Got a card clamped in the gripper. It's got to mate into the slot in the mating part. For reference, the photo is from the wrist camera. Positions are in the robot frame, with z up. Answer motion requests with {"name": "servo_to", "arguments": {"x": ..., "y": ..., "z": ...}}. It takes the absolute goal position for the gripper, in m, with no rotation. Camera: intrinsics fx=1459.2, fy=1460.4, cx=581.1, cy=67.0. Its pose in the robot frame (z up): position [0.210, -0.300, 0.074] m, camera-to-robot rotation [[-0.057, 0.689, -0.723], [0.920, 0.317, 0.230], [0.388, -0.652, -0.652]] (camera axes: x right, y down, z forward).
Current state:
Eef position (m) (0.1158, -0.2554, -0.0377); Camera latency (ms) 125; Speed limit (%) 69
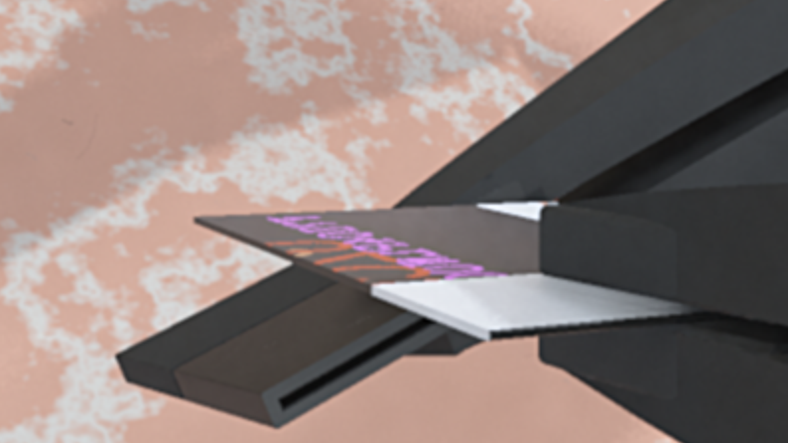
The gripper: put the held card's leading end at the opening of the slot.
{"name": "servo_to", "arguments": {"x": 0.1213, "y": -0.2420, "z": -0.0484}}
